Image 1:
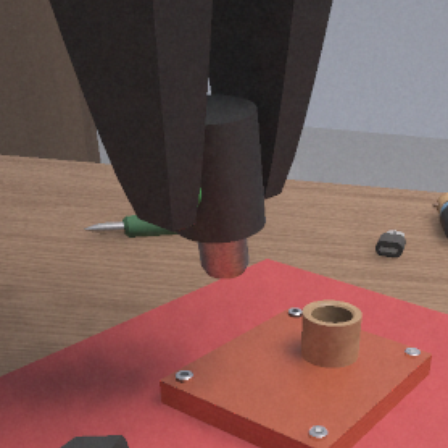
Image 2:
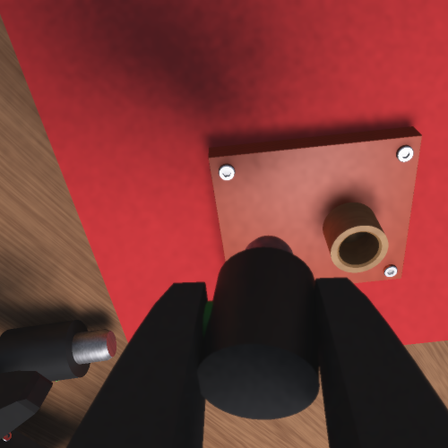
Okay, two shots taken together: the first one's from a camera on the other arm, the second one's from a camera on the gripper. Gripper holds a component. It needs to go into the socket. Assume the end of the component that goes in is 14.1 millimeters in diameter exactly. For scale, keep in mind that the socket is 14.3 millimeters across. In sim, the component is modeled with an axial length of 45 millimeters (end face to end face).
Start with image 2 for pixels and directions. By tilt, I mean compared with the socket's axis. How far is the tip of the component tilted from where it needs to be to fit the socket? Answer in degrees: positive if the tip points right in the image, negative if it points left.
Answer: +8°
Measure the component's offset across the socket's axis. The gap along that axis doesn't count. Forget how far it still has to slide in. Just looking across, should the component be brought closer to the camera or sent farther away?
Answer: farther away
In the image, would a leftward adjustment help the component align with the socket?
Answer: No
